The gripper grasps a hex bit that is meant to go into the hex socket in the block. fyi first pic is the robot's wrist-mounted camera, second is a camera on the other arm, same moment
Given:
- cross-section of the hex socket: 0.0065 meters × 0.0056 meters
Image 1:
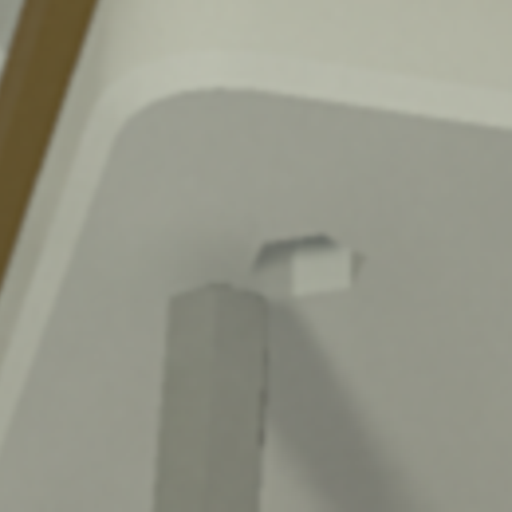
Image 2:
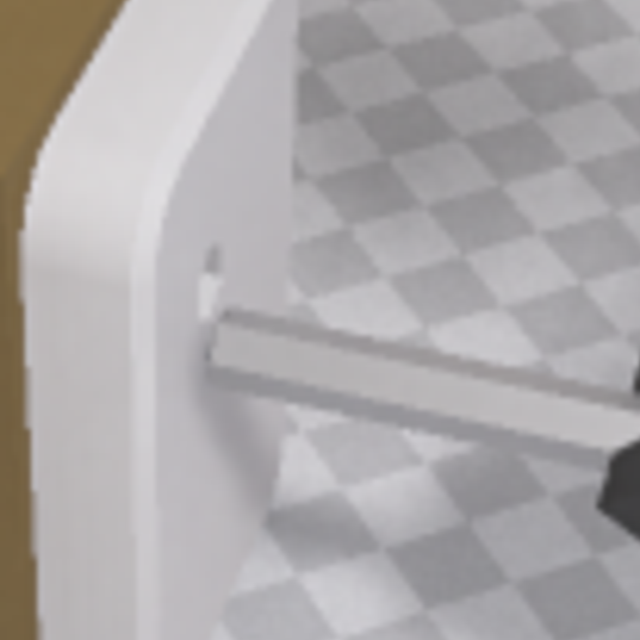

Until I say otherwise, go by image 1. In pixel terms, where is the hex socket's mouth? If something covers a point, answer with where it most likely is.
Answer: (307, 265)
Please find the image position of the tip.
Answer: (219, 307)
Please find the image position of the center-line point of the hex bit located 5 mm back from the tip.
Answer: (214, 395)
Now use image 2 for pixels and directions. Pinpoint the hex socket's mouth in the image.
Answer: (209, 283)
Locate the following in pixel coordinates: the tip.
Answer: (216, 345)
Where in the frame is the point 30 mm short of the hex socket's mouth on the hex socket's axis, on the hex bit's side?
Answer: (610, 368)
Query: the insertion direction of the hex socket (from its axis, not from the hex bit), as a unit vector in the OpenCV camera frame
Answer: [-0.95, -0.23, 0.21]
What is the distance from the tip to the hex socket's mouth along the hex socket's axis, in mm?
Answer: 1.9 mm
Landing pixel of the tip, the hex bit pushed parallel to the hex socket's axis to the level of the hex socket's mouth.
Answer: (191, 340)
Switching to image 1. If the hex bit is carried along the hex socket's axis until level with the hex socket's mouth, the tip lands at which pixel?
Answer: (221, 274)
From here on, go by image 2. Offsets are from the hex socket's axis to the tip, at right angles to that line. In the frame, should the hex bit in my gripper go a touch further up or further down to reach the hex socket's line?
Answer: up
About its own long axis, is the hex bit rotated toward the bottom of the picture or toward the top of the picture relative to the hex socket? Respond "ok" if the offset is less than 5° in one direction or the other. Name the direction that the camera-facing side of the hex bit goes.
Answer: Down
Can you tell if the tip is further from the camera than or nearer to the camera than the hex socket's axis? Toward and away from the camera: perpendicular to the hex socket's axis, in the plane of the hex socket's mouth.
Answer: Nearer
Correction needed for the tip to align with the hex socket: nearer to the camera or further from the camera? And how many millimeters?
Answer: Further, 1.8 mm
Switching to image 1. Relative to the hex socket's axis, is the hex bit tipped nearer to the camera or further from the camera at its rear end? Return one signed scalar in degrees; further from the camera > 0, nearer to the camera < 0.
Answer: 0.0
